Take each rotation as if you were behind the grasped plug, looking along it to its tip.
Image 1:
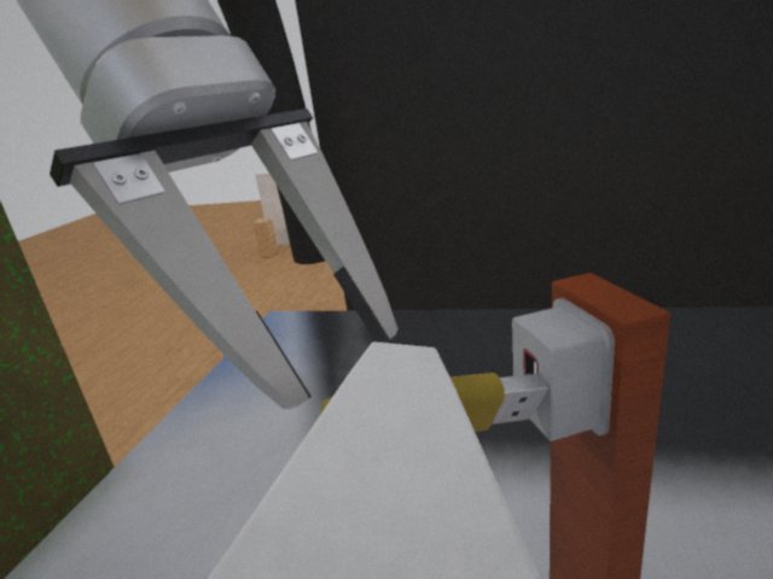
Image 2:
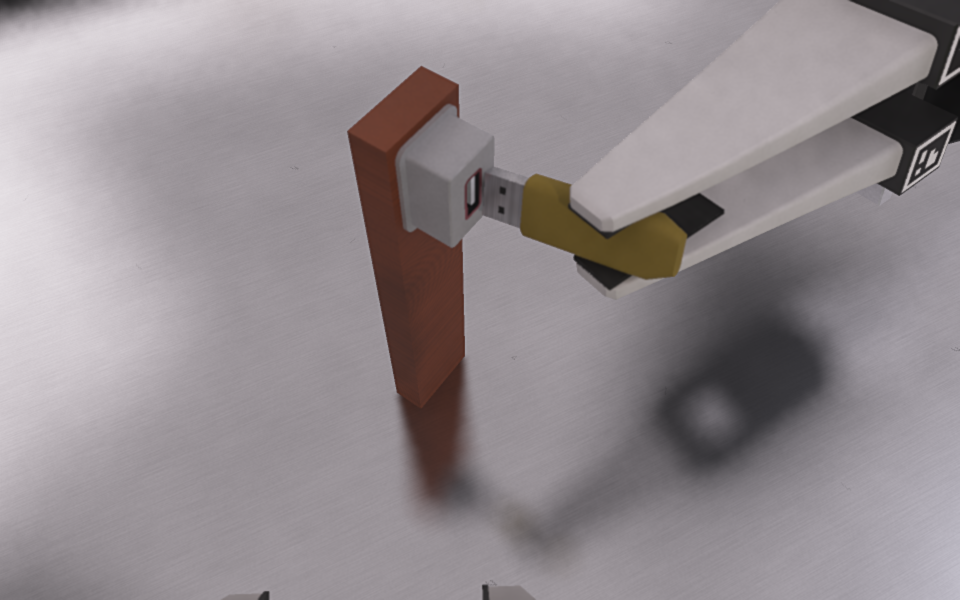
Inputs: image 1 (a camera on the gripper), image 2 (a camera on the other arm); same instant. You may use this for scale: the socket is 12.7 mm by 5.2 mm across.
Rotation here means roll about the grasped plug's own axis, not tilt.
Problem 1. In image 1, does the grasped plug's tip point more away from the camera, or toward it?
Away

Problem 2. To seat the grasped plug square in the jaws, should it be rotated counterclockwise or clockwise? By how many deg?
21 degrees counterclockwise

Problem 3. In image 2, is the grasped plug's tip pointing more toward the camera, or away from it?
Away

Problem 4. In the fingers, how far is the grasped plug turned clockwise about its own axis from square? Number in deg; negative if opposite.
21
